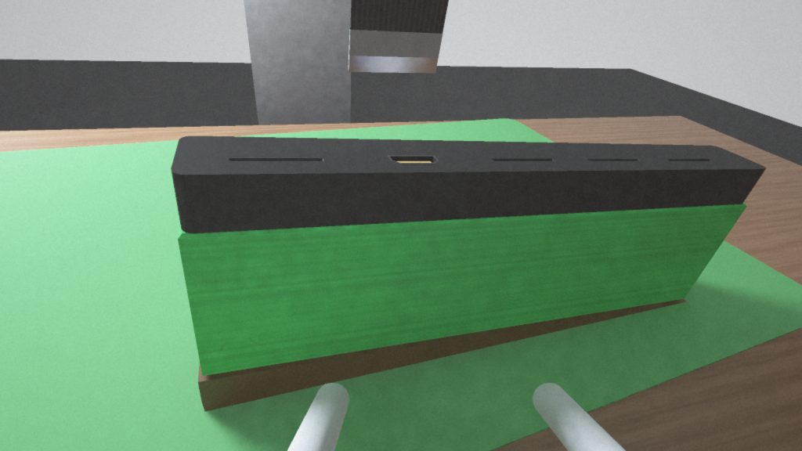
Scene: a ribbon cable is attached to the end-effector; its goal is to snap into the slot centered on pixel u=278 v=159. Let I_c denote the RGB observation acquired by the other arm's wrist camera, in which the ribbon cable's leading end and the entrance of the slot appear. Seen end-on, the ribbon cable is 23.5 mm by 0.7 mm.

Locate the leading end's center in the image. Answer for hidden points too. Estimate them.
(393, 71)
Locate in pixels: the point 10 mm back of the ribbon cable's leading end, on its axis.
(397, 31)
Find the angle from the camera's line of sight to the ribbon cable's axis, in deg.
68
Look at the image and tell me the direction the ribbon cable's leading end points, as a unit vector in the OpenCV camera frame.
[-0.12, 0.73, 0.67]
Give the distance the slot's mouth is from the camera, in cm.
11.8 cm
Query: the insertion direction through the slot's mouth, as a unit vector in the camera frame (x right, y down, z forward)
[-0.14, 0.83, 0.53]
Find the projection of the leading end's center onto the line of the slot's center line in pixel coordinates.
(276, 61)
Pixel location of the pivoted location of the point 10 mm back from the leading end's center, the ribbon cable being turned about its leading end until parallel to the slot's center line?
(398, 29)
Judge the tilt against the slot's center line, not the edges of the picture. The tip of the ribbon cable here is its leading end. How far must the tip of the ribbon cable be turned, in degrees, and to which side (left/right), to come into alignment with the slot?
2 degrees, left
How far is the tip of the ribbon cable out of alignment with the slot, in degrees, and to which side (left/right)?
2 degrees, right
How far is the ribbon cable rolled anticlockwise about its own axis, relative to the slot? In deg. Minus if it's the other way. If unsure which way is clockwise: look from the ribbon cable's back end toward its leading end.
-2
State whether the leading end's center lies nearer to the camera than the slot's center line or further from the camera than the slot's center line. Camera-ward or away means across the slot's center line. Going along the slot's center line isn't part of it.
Further
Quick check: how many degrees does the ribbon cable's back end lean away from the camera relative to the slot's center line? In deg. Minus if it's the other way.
-10
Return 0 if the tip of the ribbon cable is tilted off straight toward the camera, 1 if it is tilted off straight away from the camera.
1
